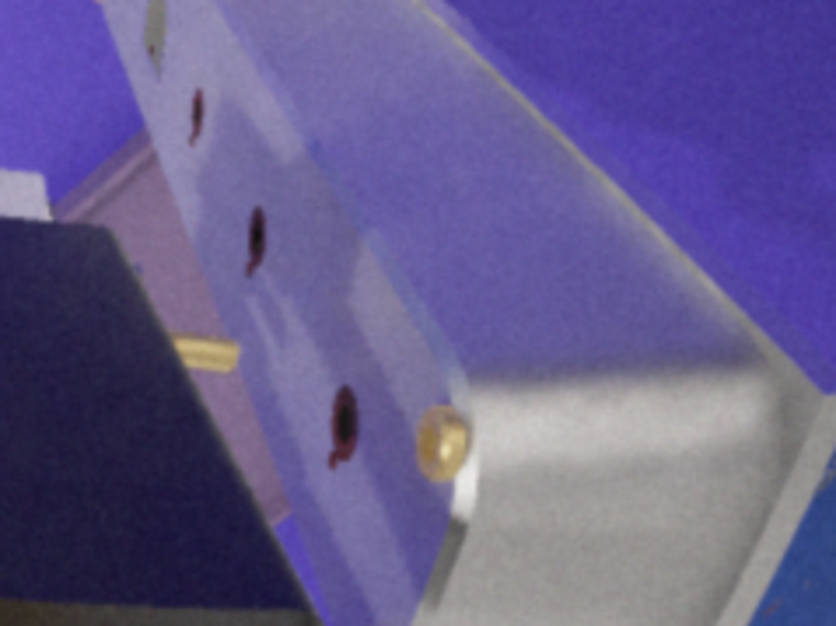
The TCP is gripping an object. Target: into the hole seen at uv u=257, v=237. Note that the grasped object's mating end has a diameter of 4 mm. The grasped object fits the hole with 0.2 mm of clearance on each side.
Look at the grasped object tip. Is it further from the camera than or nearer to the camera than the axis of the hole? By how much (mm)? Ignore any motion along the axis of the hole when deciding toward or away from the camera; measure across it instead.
nearer, 18 mm
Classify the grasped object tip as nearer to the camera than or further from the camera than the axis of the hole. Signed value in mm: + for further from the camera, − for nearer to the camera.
-18
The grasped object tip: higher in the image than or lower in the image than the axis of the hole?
lower
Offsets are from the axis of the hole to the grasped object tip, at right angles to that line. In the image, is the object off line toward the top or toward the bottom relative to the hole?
Toward the bottom
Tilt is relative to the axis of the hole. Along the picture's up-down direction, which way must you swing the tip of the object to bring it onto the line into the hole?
Upward
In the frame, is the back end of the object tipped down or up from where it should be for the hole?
up
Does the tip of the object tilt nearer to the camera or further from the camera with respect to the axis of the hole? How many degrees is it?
Unclear from this view: somewhere between 24 deg nearer and 4 deg further. A closer look or another angle would help.
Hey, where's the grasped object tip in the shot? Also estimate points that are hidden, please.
[235, 357]
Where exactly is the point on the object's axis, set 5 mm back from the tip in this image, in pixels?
[193, 350]
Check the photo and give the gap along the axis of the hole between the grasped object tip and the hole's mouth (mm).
7 mm
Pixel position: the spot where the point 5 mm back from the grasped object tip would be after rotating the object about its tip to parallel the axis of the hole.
[193, 356]
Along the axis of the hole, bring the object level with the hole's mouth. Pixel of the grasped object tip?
[297, 357]
